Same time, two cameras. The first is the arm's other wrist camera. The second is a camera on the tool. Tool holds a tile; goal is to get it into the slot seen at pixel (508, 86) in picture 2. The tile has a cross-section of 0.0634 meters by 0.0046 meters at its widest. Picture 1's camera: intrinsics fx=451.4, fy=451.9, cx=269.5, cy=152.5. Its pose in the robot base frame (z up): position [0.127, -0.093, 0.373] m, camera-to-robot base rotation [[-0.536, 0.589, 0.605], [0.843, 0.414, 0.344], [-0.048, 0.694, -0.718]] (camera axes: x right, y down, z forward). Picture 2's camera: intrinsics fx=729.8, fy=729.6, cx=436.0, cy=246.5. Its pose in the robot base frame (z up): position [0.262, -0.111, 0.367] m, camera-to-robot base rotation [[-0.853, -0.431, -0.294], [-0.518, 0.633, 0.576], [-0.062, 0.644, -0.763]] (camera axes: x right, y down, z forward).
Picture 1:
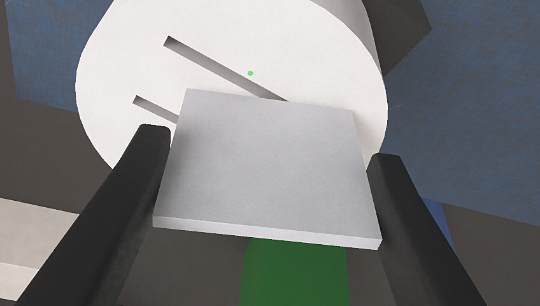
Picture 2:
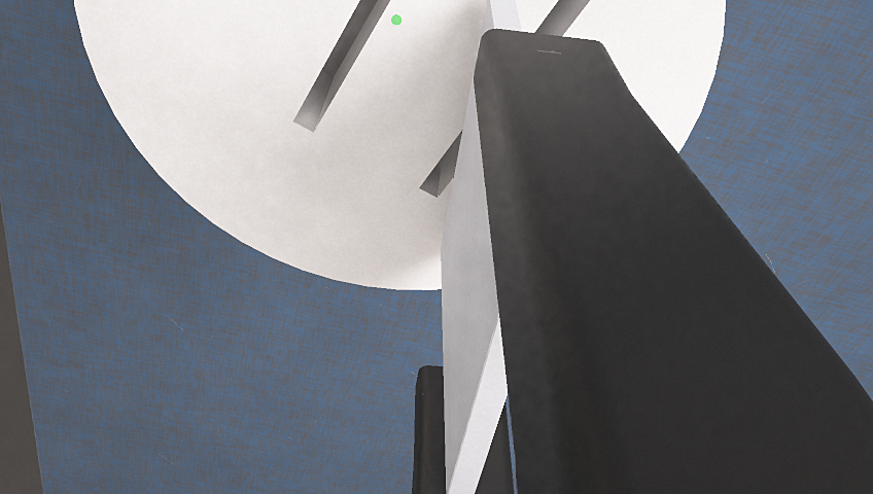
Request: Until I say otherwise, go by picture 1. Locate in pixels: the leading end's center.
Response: (269,103)

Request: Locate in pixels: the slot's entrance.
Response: (243,82)

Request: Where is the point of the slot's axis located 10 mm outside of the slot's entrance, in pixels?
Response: (240,98)

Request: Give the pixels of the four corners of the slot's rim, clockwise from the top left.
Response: (168,35), (315,115), (307,123), (162,45)

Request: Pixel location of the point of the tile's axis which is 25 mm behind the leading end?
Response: (269,144)

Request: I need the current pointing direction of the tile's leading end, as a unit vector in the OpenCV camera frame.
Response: [0.00, -0.64, 0.77]

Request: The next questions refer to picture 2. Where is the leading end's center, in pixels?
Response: (472,138)

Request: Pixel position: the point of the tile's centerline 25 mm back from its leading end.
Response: (478,215)

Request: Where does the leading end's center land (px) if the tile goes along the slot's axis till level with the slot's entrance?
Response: (472,129)

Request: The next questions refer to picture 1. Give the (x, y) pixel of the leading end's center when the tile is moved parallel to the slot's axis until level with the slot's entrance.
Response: (269,98)

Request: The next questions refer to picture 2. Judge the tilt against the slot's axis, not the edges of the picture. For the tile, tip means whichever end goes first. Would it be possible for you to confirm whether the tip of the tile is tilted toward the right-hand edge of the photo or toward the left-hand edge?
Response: It is tilted toward the left-hand edge.

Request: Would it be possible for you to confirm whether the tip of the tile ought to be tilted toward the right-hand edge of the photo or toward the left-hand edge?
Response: It ought to be tilted toward the right-hand edge.

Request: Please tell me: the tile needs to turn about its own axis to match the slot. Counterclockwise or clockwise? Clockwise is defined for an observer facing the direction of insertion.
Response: clockwise

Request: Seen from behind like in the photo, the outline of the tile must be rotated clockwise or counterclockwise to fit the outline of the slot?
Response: clockwise

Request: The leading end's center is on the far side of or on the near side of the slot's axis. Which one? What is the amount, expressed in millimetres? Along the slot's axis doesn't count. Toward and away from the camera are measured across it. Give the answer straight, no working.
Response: 10.0 mm to the far side

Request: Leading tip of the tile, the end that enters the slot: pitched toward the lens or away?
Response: Toward the lens

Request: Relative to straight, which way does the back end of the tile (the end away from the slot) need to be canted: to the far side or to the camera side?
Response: Camera side

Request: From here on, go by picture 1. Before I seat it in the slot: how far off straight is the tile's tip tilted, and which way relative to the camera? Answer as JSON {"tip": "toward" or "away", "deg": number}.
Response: {"tip": "away", "deg": 4.4}

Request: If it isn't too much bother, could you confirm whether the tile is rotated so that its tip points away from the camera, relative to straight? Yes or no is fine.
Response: Yes
